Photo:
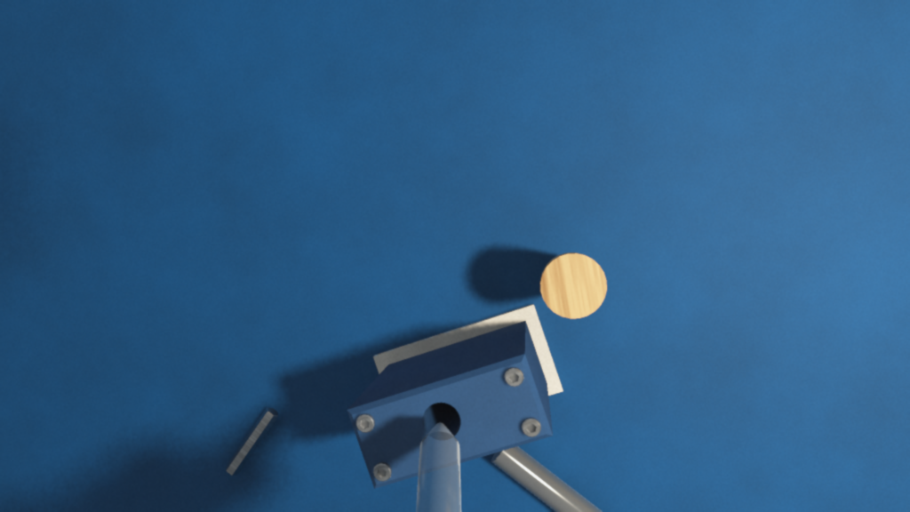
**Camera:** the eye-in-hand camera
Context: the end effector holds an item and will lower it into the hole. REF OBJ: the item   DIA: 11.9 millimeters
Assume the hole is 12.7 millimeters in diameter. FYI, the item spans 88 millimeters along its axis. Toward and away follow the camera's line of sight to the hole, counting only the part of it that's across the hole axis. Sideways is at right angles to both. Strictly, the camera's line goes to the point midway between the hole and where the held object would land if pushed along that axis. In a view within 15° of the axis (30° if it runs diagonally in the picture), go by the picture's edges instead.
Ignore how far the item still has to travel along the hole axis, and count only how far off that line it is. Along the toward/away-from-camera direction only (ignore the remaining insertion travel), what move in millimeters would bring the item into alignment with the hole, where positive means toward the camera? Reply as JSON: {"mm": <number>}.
{"mm": -1}
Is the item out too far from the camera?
No
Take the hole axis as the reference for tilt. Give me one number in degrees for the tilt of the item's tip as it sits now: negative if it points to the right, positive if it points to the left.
+13°
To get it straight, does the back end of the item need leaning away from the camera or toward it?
Toward the camera
